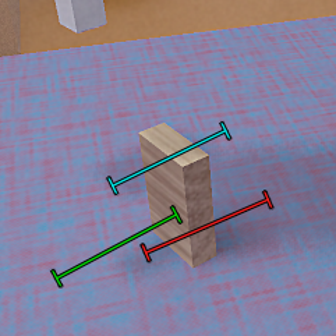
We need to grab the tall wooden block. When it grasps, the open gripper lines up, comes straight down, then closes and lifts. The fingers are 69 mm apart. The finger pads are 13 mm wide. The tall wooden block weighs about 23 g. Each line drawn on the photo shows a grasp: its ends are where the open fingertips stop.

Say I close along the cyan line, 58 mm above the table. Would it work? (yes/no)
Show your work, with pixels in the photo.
Open fingertips: (112, 185) and (225, 130)
Way in: clear.
The fingers overlap it by 6 mm from their tips.
Width at the pads: 15 mm
Once gripped, the pads press on it head-on.
Weight: about 23 g
Center of mass: (178, 196), 1 mm horizontally from the middle of where it's gripped
The pads can hold that.
Answer: yes
